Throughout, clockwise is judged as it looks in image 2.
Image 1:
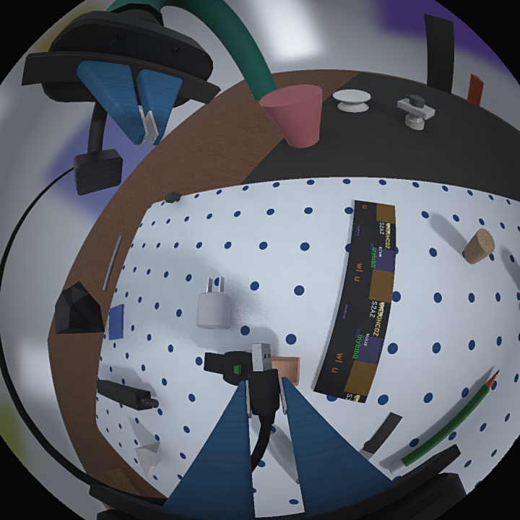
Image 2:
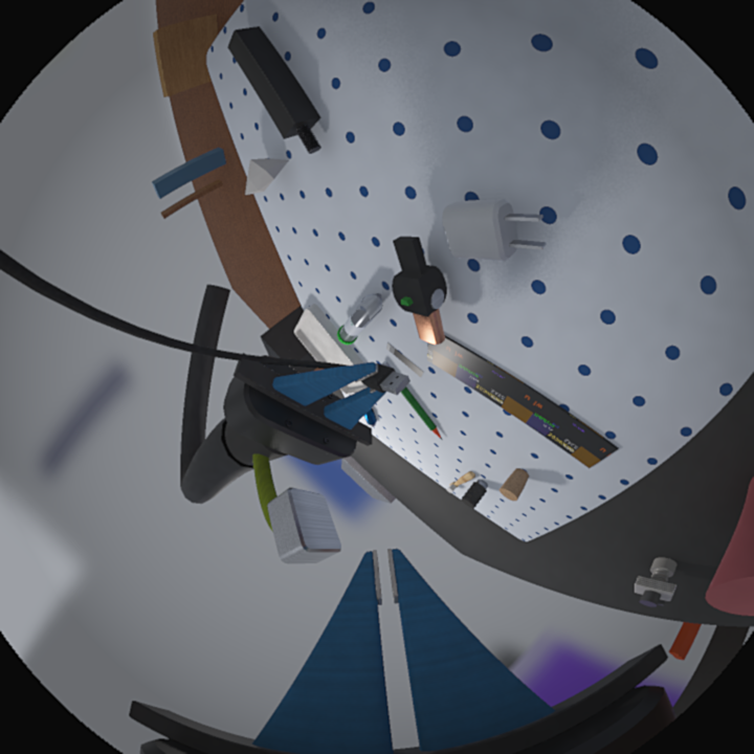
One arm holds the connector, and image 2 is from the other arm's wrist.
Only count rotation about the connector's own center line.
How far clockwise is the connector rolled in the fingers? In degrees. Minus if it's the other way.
+20
